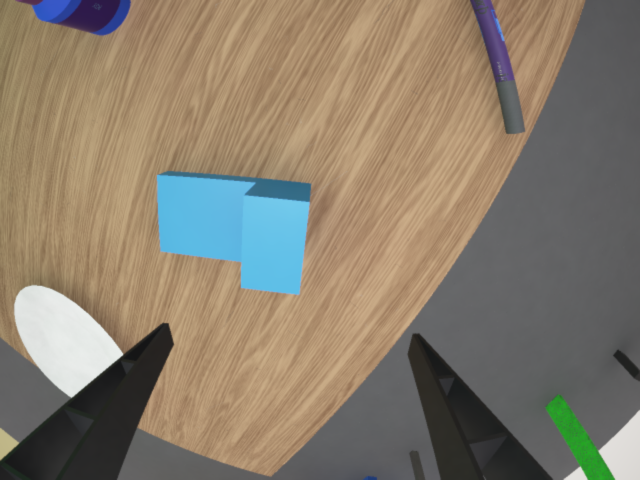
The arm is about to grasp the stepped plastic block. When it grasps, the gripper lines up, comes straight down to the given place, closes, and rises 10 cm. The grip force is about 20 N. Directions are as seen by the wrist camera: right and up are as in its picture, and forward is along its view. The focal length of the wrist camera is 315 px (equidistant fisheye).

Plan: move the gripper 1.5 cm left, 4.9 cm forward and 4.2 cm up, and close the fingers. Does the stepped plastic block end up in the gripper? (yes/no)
no

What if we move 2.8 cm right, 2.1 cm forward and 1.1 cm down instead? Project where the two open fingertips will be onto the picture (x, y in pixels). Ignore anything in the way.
[241, 346] and [448, 347]

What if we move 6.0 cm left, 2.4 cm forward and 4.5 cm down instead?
[114, 381] and [282, 406]
